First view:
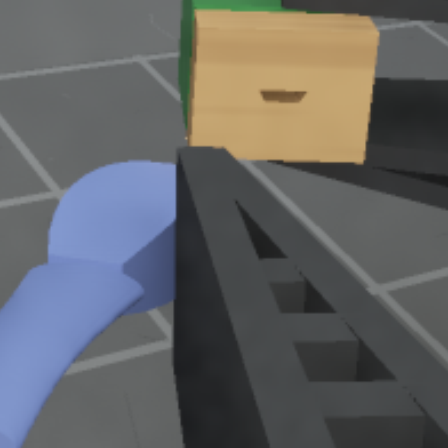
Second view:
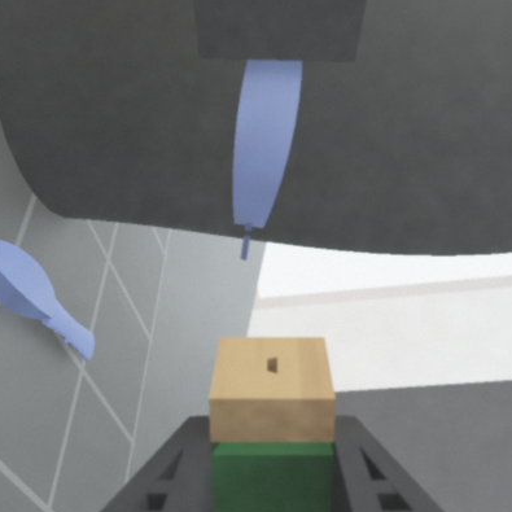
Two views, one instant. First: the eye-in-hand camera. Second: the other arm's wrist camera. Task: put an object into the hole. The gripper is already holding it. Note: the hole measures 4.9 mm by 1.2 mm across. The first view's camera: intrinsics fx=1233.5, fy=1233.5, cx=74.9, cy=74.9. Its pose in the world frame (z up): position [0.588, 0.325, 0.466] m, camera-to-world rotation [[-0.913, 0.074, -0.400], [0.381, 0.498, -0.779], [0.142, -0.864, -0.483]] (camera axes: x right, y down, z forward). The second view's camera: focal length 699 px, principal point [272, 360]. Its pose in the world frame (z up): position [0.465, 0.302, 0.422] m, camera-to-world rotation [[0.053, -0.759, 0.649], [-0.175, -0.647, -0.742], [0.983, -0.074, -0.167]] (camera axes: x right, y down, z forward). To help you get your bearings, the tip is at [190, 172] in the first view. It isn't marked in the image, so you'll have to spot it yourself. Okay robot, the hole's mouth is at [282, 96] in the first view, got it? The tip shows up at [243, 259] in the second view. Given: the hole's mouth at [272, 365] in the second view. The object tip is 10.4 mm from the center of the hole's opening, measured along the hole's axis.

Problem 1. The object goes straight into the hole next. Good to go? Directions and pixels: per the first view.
Not yet. Swing the object's rear end 14° right and 15° away from the camera, pivoting on its tip. Roll it 2° clockwise, as seen from its rear end. Move the object 10 mm right and 1 mm toward the camera. Then guide it straight in.
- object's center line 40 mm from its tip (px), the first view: [40, 331]
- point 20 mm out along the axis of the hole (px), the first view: [314, 185]
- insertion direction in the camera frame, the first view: [0.02, -0.36, 0.93]
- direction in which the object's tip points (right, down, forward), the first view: [0.32, -0.18, 0.93]
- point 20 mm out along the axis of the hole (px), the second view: [272, 200]
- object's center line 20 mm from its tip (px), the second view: [268, 100]
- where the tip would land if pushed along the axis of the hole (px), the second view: [244, 334]
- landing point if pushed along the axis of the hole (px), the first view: [183, 127]
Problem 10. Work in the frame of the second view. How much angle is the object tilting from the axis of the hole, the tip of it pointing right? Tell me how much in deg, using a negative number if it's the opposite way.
-10
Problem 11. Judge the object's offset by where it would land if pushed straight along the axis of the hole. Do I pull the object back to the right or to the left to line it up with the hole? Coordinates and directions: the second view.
right
